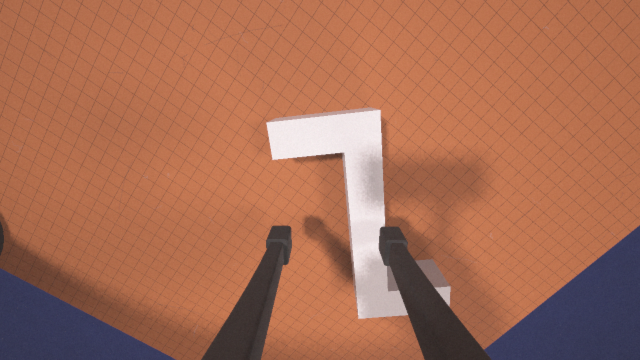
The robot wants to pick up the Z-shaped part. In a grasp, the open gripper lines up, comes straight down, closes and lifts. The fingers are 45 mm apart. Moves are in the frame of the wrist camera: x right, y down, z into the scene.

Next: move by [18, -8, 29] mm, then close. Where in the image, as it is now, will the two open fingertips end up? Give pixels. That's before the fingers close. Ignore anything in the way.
[325, 215] and [397, 215]

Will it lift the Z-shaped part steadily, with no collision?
Yes.

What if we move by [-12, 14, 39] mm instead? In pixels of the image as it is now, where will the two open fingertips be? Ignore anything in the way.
[279, 245] and [347, 246]

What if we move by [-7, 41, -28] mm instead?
[268, 351] and [377, 353]

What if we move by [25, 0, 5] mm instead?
[339, 235] and [423, 236]

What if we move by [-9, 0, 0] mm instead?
[273, 237] and [360, 238]

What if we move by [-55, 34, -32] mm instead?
[145, 340] and [257, 342]

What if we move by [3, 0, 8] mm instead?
[298, 234] and [381, 235]
